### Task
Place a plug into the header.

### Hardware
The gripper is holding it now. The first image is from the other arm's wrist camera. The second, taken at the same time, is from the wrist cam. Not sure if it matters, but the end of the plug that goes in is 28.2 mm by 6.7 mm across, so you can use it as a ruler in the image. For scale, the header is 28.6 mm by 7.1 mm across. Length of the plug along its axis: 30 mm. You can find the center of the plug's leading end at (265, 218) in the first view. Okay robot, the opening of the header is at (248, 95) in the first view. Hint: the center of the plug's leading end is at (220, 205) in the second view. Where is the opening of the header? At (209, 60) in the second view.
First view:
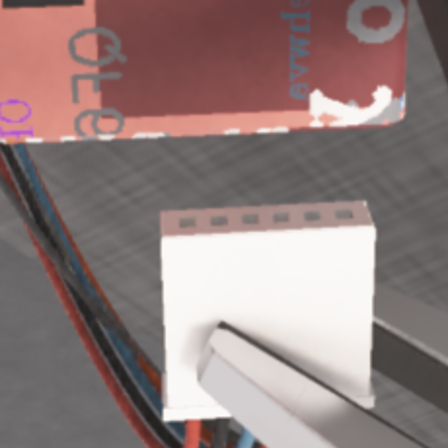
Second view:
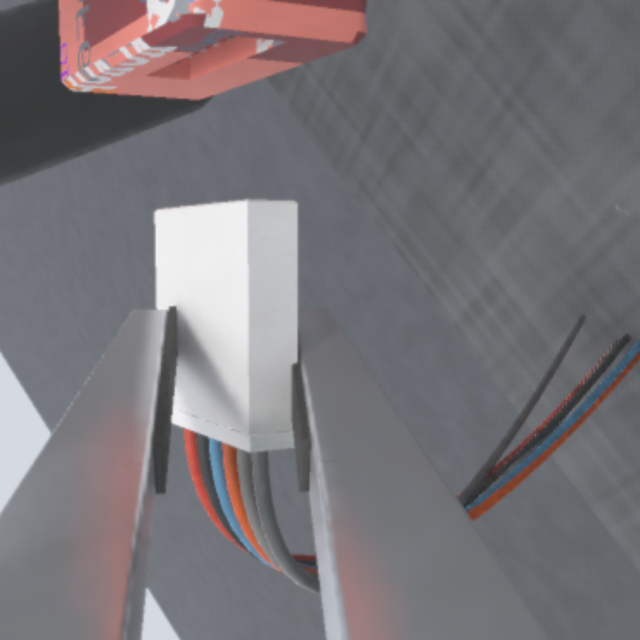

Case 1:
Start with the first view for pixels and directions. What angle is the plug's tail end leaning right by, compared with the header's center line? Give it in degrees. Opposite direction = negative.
0
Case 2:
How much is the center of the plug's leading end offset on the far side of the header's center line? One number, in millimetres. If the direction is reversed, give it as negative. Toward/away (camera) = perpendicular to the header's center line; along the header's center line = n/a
0
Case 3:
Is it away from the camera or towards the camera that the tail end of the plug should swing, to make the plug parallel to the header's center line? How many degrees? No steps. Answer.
0°
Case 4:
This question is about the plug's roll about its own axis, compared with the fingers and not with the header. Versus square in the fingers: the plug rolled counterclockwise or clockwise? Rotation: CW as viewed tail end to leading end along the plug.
clockwise
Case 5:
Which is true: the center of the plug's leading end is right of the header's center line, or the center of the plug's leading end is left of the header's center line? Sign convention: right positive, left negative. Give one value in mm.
2
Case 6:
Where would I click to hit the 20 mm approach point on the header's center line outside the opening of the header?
(249, 229)
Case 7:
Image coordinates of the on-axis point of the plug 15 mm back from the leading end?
(266, 311)
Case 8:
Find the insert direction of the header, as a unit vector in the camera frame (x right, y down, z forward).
[-0.02, -0.94, -0.35]
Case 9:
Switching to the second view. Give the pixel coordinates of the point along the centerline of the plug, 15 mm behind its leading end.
(221, 320)
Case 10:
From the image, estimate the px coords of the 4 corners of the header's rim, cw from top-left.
(144, 76), (232, 35), (286, 41), (190, 79)
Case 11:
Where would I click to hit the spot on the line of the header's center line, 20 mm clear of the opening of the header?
(211, 217)
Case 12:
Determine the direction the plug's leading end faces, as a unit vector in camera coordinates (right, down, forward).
[-0.01, -0.99, -0.14]
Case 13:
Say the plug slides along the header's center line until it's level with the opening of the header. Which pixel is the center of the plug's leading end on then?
(218, 57)
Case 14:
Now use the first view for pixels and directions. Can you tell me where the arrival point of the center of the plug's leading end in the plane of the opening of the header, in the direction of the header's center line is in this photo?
(265, 94)
